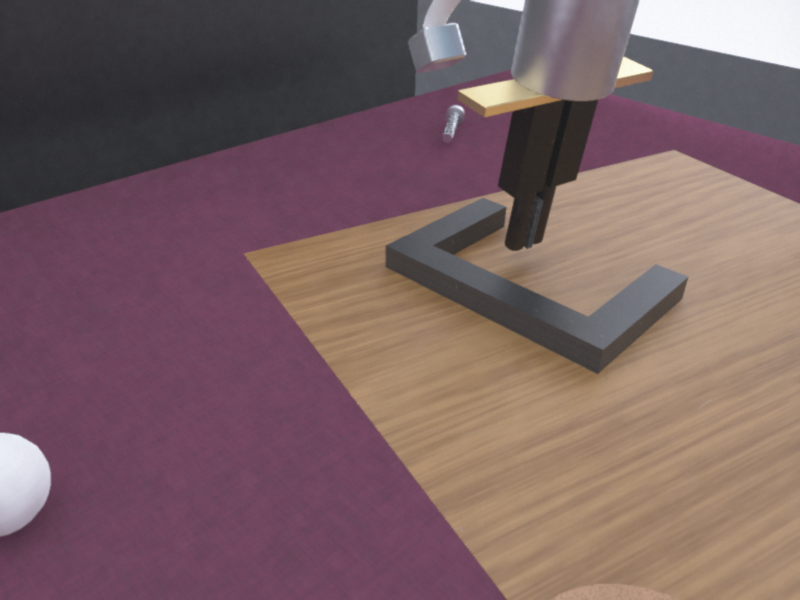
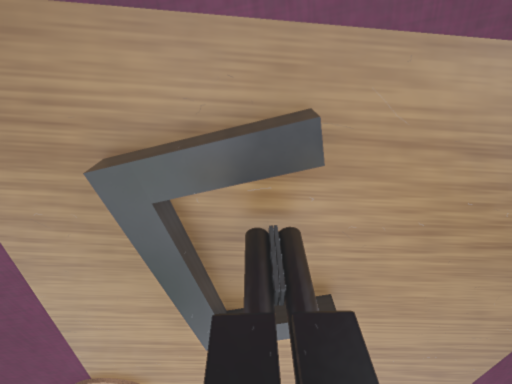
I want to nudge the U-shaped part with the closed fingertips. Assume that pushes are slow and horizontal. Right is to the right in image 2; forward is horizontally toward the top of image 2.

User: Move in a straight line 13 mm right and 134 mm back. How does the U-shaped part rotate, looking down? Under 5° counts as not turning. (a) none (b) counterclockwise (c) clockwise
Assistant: c

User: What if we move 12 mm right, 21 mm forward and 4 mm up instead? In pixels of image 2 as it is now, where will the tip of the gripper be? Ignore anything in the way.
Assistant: [300, 204]

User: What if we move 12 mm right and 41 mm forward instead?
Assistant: [302, 162]

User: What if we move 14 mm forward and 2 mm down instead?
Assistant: [273, 209]

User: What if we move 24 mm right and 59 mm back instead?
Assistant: [304, 299]
